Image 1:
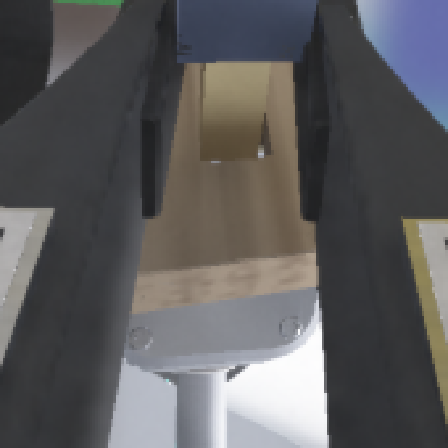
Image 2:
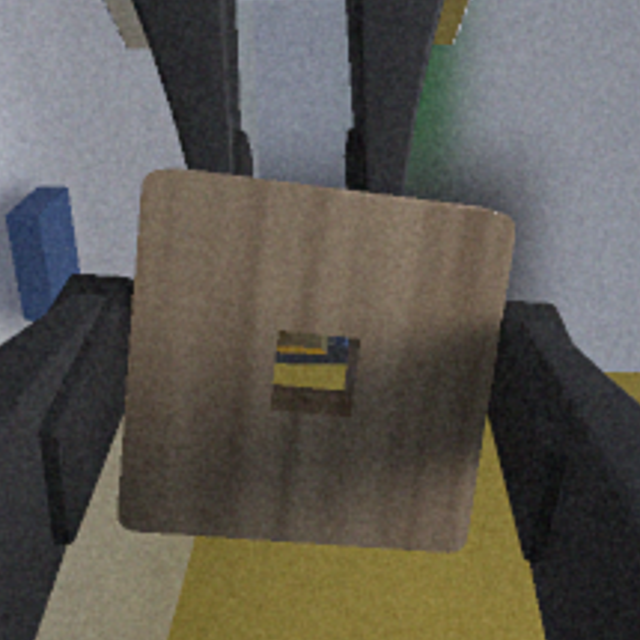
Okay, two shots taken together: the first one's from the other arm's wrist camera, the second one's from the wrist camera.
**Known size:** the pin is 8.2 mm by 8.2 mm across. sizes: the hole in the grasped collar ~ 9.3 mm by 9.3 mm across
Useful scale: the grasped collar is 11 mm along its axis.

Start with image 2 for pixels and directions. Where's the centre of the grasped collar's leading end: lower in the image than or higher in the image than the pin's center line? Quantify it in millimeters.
Lower, 3.3 mm
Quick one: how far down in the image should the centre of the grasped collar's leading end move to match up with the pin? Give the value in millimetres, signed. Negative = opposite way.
-3.3
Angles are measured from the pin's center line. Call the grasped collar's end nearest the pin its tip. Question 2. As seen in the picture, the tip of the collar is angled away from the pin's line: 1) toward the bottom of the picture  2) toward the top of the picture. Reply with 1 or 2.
2
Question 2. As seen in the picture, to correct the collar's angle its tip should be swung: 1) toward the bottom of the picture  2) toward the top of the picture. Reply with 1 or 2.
1
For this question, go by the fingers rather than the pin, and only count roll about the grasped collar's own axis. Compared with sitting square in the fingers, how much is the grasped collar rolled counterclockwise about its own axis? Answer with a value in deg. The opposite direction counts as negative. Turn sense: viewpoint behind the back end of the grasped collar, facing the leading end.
-3
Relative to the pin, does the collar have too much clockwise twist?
Yes.
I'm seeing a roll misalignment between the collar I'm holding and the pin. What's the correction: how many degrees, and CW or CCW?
3° CCW
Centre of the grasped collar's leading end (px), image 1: (238, 133)
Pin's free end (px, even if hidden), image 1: (227, 140)
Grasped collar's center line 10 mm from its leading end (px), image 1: (237, 168)
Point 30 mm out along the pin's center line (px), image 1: (218, 243)
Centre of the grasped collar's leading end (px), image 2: (311, 351)
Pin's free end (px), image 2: (297, 323)
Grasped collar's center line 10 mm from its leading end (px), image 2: (314, 371)
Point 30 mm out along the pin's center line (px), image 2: (287, 373)
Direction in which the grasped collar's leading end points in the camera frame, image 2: [-0.12, -0.21, 0.97]
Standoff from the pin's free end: 2.5 mm
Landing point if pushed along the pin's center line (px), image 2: (311, 348)
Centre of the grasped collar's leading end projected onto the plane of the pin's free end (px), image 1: (239, 123)
